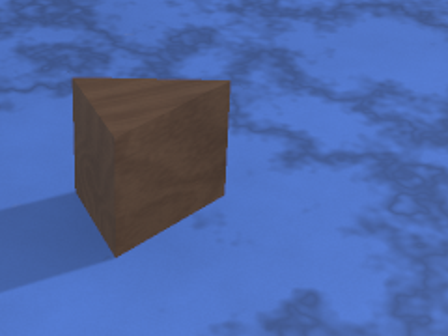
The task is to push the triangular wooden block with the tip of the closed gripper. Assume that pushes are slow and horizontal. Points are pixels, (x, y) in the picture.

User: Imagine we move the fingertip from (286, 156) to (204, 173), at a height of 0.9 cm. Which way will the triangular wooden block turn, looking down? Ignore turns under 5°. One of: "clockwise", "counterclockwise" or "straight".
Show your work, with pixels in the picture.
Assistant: In the picture, it goes mostly left.
The center of mass is at (139, 157). Projected to the push's height, it's at (139, 187).
The push's line passes through the center of mass.
Pushing left, through the center of mass, slides it with almost no turn.
Answer: straight
